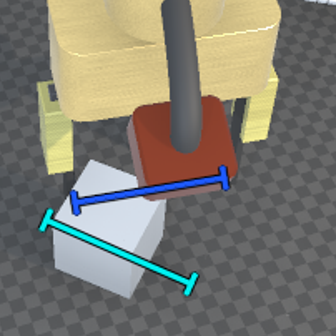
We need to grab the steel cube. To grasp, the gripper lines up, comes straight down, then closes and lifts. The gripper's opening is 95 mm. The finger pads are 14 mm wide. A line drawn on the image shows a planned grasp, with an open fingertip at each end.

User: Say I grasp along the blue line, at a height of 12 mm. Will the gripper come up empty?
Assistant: Yes.
